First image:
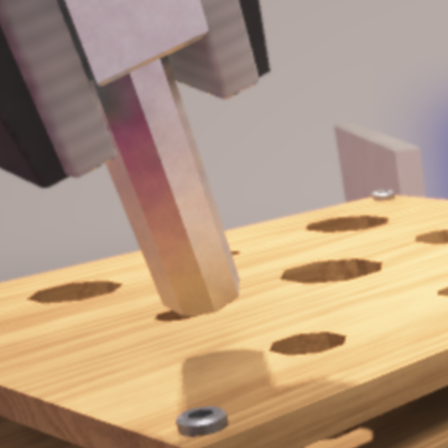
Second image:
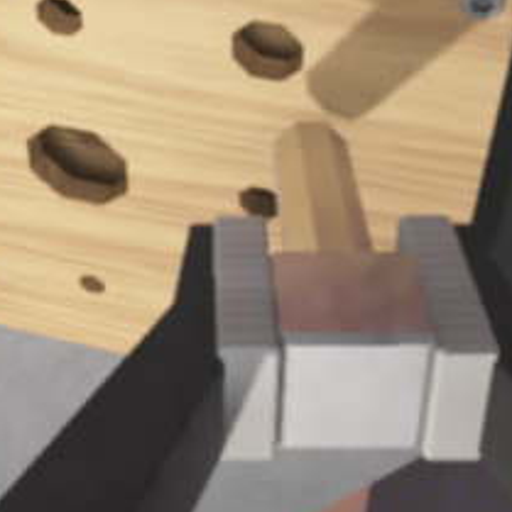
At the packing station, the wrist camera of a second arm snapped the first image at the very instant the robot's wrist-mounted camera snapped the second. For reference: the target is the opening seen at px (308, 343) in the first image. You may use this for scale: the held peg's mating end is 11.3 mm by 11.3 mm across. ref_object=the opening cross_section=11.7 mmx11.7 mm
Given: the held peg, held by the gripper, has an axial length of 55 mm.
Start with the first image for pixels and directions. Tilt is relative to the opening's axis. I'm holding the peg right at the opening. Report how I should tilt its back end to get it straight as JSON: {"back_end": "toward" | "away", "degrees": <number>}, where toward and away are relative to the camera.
{"back_end": "away", "degrees": 21}
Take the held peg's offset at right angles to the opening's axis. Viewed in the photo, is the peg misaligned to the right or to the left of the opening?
Left
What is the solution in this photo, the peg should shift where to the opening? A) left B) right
B
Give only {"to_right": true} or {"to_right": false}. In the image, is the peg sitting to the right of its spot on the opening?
{"to_right": false}
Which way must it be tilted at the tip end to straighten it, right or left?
left
